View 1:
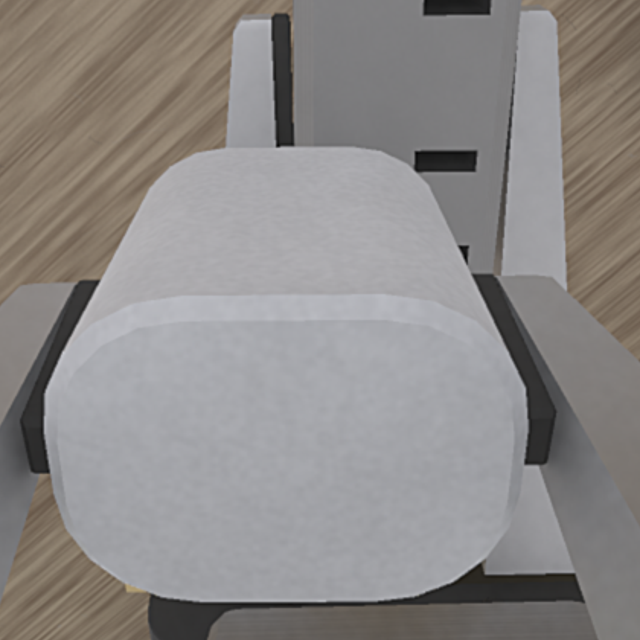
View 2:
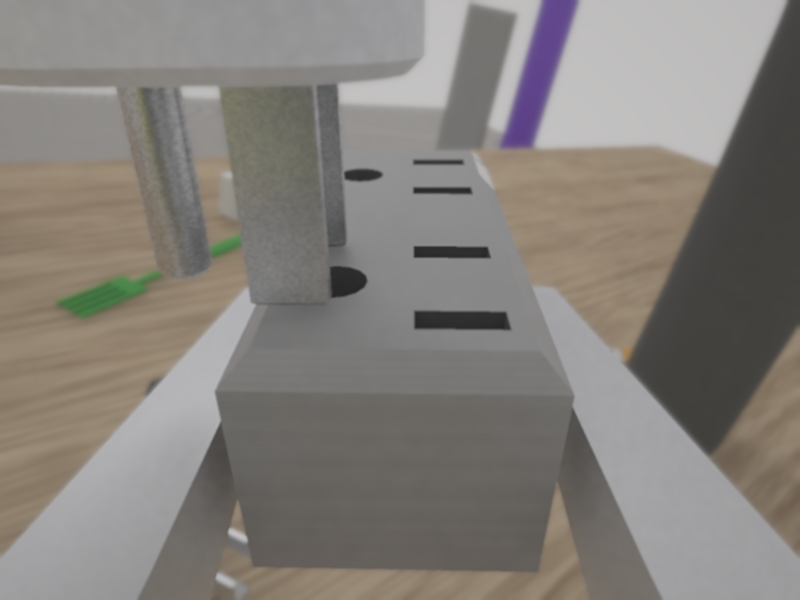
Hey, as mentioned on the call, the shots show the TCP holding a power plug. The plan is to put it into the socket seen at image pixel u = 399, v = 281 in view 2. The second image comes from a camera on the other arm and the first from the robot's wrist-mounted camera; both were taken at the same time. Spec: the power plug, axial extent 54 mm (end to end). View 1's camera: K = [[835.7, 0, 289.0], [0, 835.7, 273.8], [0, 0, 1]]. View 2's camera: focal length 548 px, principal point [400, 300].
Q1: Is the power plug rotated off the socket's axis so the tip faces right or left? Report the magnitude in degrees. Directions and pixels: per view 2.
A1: 0°
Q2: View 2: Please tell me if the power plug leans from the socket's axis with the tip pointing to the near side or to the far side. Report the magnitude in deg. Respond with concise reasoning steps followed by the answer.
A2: If it were straight, the power plug would be seen about 64° from end-on
It's seen about 67° from end-on
Its rear end leans 67 - 64 = 3° to the far side, so its tip points to the near side
=> 3° to the near side
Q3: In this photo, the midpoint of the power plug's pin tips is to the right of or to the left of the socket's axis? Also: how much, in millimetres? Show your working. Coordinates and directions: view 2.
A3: Tip at [249, 270], socket at [399, 281]
Gap along the axis ≈ 0.5 mm
Pushed straight in, it lands at [250, 275]
Its miss has a component of 147.3 px left
Scale that way ≈ 11.06 px/mm
Offset = 147.3 / 11.06 = 13.3 mm
=> 13.3 mm left
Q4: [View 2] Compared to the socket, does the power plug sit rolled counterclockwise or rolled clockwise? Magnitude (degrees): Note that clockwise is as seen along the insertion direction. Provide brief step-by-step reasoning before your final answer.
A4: Across its tip, its midline runs from [161, 270] to [338, 270]
Matched to the socket, that would run from [161, 270] to [338, 270]
So it's rolled about 0°
=> 0°
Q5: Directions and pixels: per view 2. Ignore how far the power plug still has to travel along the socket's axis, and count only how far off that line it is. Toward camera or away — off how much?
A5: 3.4 mm away from the camera.
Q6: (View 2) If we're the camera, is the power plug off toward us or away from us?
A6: away from us
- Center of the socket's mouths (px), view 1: [400, 210]
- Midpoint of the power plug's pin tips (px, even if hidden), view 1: [291, 205]
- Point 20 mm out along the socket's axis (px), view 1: [424, 283]
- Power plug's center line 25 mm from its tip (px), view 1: [289, 289]
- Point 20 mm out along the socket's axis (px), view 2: [398, 36]
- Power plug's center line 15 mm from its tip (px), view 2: [224, 97]
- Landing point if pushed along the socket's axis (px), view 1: [291, 204]
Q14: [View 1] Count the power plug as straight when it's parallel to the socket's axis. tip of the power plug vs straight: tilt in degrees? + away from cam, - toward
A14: +3°
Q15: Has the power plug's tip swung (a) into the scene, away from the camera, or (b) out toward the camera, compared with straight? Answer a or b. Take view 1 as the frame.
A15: a
